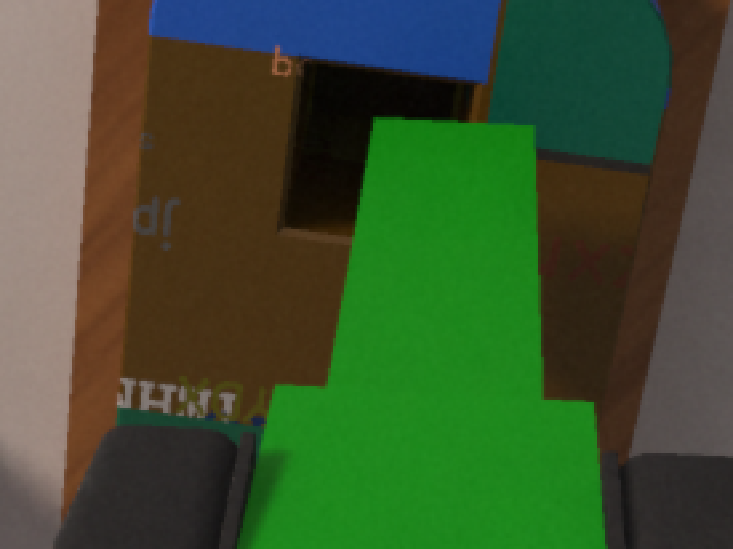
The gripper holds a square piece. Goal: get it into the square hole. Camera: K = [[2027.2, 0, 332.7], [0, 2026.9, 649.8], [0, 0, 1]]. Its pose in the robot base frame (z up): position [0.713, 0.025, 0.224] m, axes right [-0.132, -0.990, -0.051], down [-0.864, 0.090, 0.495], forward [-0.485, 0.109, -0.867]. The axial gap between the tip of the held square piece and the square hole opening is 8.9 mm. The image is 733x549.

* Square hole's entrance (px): (377, 159)
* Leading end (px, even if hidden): (449, 196)
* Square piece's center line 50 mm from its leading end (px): (430, 466)
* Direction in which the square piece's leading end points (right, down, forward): [0.07, -0.53, 0.84]
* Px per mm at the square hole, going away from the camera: 11.2
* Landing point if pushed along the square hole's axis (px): (450, 166)
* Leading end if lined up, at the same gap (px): (374, 189)

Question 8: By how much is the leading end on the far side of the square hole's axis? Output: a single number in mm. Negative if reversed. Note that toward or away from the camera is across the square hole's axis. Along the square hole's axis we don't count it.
0.2

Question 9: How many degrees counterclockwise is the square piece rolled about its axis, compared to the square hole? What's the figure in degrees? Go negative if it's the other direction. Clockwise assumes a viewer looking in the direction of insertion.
6

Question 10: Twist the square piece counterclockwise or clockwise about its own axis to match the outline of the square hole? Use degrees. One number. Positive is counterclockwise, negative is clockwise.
-6

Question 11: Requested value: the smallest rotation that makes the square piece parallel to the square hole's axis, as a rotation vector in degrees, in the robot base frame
[2, 2, 0]

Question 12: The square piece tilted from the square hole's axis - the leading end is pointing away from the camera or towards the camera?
Towards

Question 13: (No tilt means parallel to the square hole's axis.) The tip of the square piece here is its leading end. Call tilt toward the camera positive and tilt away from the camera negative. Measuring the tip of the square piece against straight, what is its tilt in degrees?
+3°

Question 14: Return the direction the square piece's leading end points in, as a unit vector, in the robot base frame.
[0.04, -0.03, -1.00]

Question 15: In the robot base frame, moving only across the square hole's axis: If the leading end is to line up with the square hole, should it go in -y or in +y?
+y

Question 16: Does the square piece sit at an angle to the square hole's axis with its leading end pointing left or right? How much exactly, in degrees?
Right, 1°

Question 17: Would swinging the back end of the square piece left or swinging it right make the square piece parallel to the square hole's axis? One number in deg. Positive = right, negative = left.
1
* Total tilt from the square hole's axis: 3°
